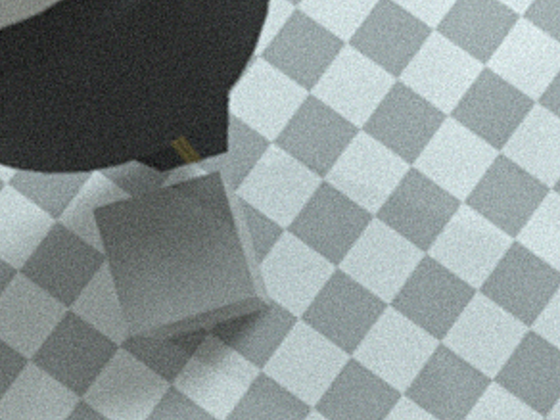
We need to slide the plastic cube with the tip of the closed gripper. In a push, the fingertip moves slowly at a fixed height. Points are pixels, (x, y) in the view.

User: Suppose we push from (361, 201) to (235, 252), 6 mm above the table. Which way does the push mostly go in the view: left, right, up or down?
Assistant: left

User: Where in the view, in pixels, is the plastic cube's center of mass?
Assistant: (189, 261)

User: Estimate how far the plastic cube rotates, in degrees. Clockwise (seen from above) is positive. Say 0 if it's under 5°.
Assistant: 0
